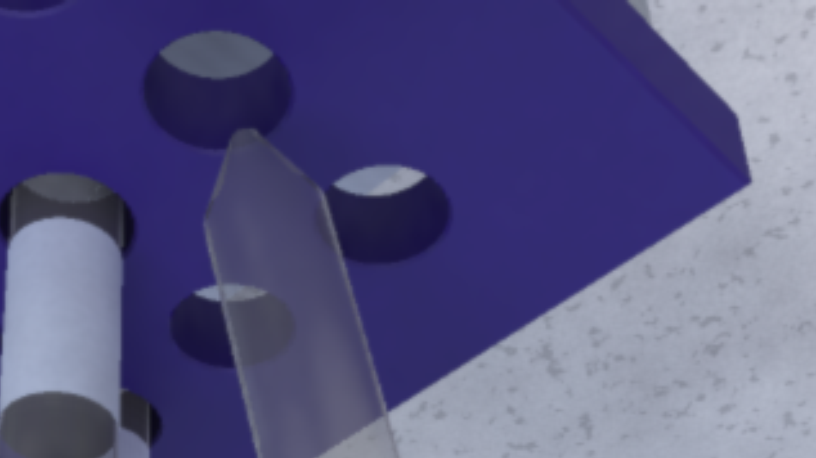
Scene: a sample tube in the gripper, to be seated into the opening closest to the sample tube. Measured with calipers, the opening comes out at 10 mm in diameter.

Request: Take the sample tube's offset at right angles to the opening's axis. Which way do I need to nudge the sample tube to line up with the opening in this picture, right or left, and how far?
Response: Left, 1.8 mm
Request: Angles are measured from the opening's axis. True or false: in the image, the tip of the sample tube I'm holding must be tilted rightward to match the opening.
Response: True
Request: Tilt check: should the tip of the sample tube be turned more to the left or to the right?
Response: right
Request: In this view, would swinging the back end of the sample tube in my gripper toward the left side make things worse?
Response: No
